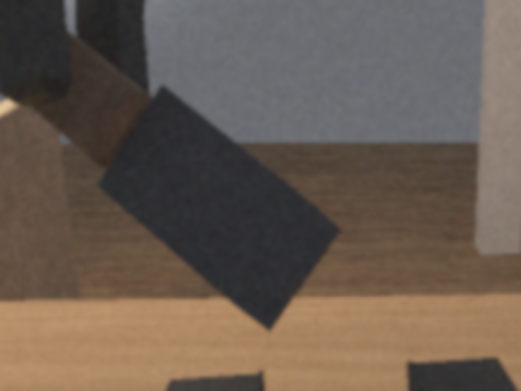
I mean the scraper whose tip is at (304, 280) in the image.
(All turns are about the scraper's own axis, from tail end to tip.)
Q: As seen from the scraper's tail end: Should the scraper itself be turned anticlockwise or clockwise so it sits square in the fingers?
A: clockwise
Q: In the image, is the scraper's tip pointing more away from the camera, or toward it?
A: toward
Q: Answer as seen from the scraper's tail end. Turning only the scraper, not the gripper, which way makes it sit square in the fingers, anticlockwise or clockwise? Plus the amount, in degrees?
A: clockwise, 13 degrees
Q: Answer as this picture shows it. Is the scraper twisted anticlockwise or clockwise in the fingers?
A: clockwise
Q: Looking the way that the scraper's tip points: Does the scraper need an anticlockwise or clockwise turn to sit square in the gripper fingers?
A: clockwise
